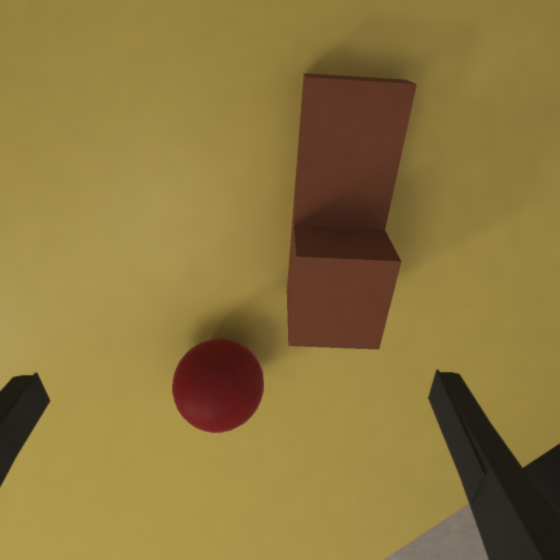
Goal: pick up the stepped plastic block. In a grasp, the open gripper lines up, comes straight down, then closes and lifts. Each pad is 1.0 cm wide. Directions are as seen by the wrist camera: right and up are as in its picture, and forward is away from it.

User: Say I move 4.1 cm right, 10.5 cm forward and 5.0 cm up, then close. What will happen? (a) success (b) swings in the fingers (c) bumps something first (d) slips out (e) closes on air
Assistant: a

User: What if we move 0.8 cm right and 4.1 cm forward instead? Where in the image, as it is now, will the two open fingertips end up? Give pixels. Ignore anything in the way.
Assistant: (139, 353) and (408, 352)

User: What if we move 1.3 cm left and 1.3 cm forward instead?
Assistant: (22, 373) and (362, 371)
